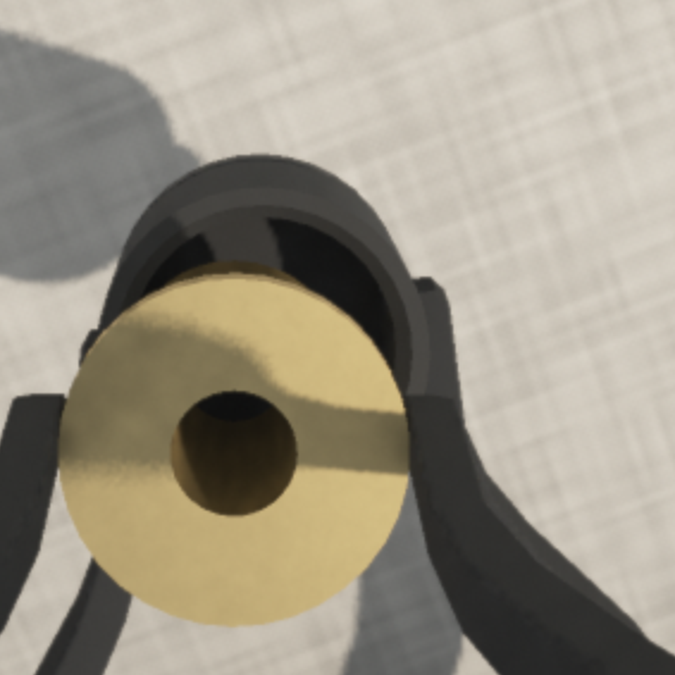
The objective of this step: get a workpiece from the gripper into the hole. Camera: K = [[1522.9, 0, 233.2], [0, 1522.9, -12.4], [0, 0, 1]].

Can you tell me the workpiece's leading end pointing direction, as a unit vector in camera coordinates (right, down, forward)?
[0.00, -0.04, 1.00]
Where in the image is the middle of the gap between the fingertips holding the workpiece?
(234, 412)
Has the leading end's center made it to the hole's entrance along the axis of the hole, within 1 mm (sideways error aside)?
yes
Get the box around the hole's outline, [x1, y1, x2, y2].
[128, 220, 397, 486]
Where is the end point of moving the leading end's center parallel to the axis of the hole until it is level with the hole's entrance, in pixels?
(234, 368)
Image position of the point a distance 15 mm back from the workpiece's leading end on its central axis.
(234, 418)
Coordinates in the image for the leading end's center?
(234, 368)
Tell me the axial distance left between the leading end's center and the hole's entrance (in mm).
0
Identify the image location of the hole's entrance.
(262, 353)
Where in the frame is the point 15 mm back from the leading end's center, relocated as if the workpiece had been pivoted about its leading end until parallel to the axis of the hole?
(233, 418)
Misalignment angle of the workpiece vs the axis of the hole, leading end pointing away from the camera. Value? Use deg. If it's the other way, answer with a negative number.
0
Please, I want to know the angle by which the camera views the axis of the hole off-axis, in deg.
16
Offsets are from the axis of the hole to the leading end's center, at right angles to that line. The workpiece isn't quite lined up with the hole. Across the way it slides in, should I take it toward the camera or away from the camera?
toward
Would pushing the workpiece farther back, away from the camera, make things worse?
Yes
